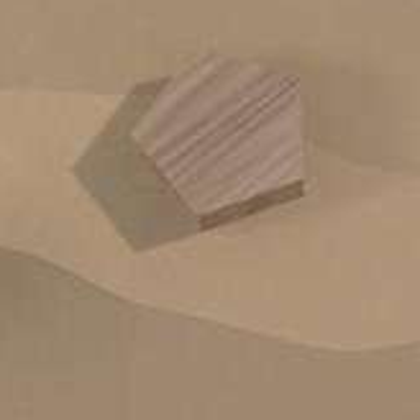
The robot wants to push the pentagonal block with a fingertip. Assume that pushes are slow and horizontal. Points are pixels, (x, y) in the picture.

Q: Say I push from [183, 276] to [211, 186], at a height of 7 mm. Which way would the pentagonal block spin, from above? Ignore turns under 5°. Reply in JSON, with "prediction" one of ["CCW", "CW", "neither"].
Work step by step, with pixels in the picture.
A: In the picture, it goes mostly up.
The center of mass is at [226, 138].
The push's line passes through the center of mass.
Pushing up, through the center of mass, slides it with almost no turn.
Answer: {"prediction": "neither"}
